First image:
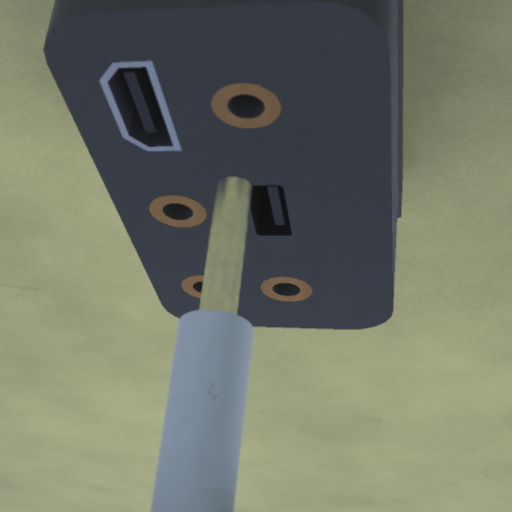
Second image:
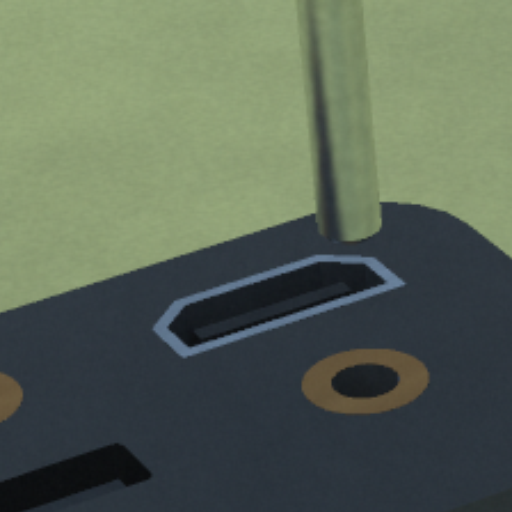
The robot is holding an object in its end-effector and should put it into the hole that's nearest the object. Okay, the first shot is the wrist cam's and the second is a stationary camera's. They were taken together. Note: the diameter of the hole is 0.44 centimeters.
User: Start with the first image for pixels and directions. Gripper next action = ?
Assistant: It's lined up and straight, so guide it straight in.
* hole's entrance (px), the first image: [246, 106]
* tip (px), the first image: [235, 182]
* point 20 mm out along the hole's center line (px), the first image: [226, 254]
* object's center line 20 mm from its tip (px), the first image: [213, 344]
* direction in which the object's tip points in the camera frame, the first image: [0.13, -0.90, 0.42]
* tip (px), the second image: [350, 234]
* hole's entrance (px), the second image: [365, 381]
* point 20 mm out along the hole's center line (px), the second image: [339, 99]
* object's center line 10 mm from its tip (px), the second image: [337, 89]
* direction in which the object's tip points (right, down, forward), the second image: [0.01, 0.83, 0.56]
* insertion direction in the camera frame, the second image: [0.01, 0.83, 0.56]
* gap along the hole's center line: 10.6 mm
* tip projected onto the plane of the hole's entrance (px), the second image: [363, 380]
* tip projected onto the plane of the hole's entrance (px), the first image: [244, 106]
